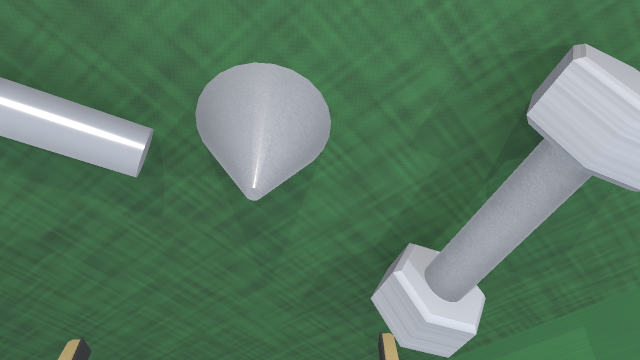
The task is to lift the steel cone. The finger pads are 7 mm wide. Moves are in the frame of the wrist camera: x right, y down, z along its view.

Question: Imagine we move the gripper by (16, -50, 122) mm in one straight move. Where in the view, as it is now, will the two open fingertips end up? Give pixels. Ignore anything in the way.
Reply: (232, 170) and (380, 167)

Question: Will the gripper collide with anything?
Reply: Yes
